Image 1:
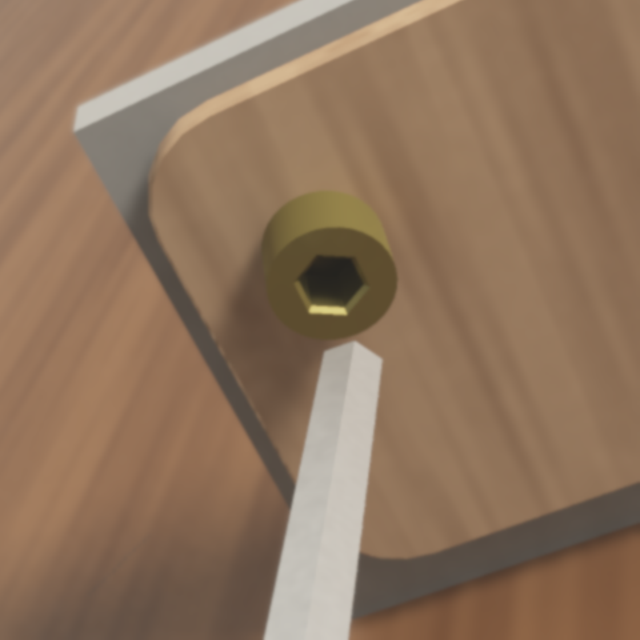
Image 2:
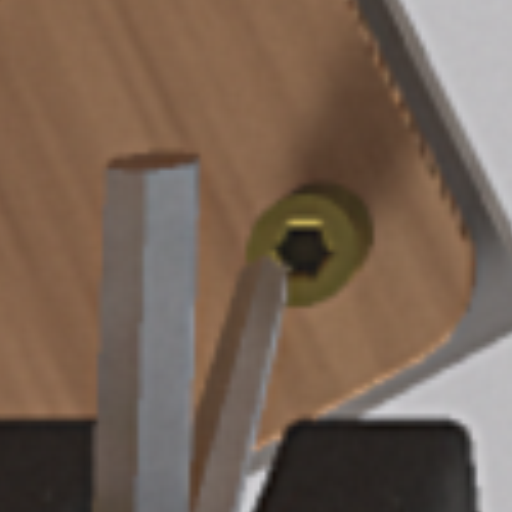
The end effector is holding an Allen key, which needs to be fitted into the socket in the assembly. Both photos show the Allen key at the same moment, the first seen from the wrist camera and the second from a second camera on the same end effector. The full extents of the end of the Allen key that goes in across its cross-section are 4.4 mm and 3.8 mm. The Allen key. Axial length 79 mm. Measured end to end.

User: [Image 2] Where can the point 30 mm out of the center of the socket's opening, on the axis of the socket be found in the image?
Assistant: (190, 342)
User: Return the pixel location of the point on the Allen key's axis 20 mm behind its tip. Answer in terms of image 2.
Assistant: (243, 359)
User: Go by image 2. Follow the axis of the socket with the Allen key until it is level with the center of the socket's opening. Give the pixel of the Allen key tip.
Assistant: (300, 250)
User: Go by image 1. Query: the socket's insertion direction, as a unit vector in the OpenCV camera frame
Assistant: [0.05, -0.46, 0.89]
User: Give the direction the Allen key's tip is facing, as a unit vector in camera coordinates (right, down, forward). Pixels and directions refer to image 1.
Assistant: [0.25, -0.40, 0.88]
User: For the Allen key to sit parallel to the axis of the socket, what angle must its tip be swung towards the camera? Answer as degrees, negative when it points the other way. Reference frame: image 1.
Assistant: 6
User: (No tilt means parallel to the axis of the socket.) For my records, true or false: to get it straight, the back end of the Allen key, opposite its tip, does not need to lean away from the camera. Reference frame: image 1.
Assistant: False
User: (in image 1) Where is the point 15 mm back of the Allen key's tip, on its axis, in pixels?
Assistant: (330, 497)
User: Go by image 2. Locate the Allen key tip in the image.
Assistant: (264, 281)
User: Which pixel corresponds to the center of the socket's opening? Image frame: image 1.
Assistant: (331, 284)
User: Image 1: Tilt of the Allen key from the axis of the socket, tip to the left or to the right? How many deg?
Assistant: 11° right
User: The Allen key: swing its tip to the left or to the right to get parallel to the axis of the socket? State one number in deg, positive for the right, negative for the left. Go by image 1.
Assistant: -11
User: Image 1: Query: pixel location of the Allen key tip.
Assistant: (352, 367)
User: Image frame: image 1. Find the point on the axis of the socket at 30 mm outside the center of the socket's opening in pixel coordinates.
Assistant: (395, 561)
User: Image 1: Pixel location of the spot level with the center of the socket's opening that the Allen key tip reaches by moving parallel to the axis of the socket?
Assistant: (332, 285)
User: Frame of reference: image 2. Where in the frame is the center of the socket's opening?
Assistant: (301, 251)
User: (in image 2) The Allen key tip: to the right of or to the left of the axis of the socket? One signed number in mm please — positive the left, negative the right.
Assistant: 0
